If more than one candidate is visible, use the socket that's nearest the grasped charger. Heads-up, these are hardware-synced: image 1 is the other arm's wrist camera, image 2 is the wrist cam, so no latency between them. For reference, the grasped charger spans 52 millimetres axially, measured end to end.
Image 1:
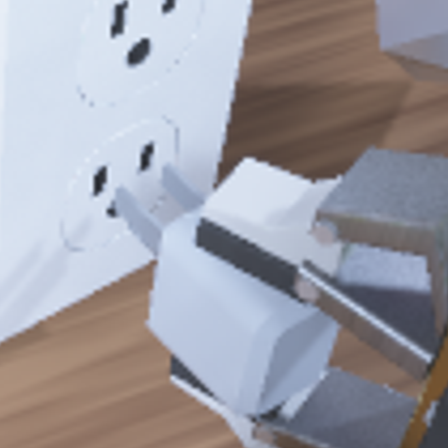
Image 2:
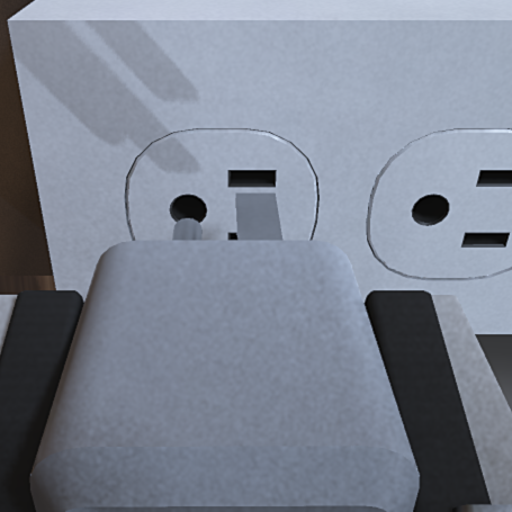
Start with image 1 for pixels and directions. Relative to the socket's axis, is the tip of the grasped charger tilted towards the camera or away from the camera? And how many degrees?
0°

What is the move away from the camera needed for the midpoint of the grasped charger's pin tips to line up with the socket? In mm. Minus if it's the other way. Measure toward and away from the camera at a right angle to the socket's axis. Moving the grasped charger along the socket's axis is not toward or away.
0.2

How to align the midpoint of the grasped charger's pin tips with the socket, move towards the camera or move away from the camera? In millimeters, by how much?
away, 0.2 mm
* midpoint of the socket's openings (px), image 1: (121, 186)
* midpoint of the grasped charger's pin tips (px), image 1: (137, 201)
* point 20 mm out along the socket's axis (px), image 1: (180, 243)
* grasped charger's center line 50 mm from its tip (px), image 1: (294, 351)
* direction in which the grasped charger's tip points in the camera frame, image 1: [-0.58, -0.67, 0.46]
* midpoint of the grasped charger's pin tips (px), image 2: (223, 228)
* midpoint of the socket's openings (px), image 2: (221, 210)
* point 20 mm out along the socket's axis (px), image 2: (221, 284)
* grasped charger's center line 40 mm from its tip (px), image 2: (224, 445)
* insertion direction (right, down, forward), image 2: [0.00, -0.48, 0.88]
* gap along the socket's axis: 5.6 mm
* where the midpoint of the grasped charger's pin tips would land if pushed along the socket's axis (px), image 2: (223, 210)
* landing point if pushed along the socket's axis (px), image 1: (121, 185)
